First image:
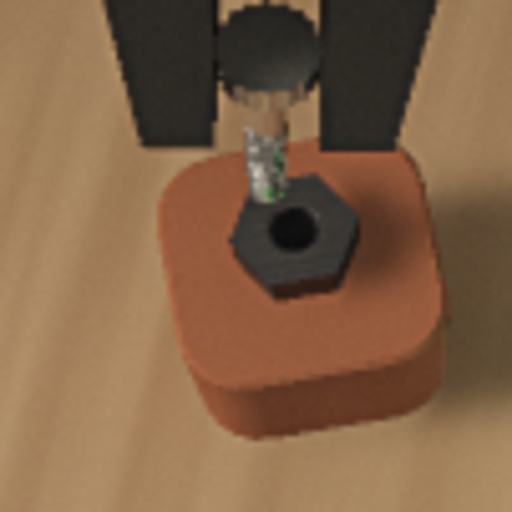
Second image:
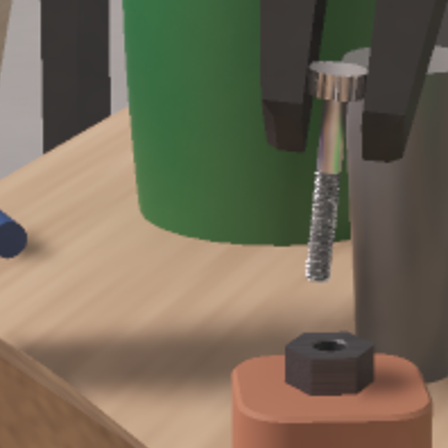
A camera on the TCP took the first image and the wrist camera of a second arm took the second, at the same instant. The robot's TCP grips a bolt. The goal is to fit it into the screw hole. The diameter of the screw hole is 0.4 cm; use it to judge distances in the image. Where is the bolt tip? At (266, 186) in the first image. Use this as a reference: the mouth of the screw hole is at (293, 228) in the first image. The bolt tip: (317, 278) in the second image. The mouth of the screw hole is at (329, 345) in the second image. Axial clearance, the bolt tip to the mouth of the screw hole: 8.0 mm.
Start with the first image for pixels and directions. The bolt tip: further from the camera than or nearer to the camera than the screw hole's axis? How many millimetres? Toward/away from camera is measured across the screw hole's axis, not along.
1.0 mm further
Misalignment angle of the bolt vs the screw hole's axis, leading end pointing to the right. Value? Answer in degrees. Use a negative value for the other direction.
-5
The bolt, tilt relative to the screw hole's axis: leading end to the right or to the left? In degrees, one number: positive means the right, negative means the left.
-5
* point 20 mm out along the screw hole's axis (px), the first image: (274, 134)
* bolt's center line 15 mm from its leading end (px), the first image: (267, 111)
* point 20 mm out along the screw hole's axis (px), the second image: (331, 183)
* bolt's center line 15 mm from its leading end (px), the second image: (329, 157)
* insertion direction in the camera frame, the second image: [0.00, 0.97, 0.24]
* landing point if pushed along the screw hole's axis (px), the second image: (317, 342)
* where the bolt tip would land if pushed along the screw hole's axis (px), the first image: (274, 221)
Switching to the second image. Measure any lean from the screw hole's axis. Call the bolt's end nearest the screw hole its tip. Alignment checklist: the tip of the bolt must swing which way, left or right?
right
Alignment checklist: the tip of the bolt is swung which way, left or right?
left
